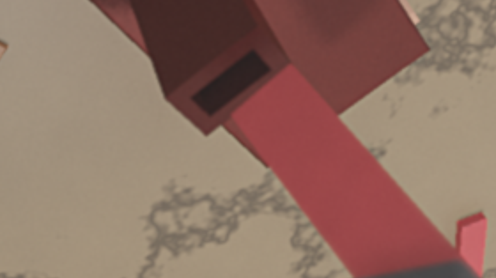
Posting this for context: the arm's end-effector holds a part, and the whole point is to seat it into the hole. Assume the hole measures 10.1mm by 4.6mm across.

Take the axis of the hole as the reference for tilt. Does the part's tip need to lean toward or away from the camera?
It needs to lean away from the camera.
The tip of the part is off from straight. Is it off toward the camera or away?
toward
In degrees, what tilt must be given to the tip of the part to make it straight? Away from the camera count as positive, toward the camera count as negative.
+3°
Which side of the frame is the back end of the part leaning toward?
Right
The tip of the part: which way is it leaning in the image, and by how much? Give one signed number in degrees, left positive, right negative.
8°
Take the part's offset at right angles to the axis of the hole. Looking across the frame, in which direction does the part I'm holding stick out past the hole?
To the right.
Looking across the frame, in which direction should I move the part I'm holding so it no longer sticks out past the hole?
To the left.
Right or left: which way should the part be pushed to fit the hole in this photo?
It should be pushed to the left.
